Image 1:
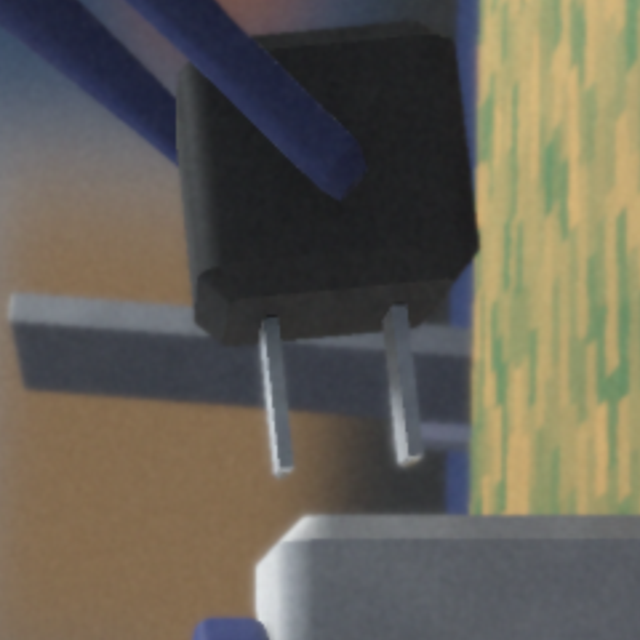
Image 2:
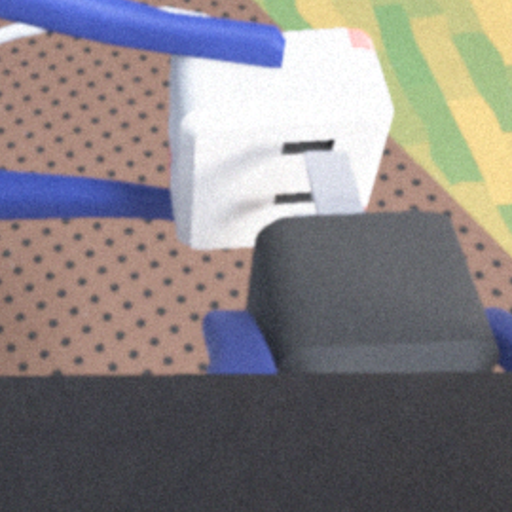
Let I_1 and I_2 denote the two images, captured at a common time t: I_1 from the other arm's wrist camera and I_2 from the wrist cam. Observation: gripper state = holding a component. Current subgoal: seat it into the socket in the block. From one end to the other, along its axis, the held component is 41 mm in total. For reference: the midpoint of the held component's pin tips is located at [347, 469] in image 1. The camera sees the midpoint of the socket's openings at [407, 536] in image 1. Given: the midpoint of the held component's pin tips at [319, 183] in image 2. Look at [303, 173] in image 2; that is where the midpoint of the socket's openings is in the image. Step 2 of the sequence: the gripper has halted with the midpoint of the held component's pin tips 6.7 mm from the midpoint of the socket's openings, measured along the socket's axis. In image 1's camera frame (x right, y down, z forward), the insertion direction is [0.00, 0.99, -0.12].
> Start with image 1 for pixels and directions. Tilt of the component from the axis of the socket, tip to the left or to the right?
right

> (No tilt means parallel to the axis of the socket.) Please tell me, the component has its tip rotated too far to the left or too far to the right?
Too far to the right.

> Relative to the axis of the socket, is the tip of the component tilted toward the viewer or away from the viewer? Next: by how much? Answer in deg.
away, 2°

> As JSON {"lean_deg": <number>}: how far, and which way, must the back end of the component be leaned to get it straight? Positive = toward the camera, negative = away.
{"lean_deg": -2}

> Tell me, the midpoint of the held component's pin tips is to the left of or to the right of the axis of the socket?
left

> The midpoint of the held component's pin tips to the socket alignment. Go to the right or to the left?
right

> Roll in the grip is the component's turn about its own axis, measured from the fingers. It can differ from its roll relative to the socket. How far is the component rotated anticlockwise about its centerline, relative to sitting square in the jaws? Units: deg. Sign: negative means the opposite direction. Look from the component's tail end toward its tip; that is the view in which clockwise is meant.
0
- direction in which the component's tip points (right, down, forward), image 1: [0.09, 0.99, -0.10]
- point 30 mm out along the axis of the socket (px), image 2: [341, 338]
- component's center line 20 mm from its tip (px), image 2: [345, 289]
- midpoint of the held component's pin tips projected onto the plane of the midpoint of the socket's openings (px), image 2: [311, 149]
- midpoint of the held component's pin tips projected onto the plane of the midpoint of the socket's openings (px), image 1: [349, 536]

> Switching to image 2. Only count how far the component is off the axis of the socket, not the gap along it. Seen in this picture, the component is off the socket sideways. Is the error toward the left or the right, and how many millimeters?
Toward the right, 2.0 mm

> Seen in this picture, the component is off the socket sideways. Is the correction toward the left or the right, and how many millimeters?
Toward the left, 2.0 mm

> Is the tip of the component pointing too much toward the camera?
No

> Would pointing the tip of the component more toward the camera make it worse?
No
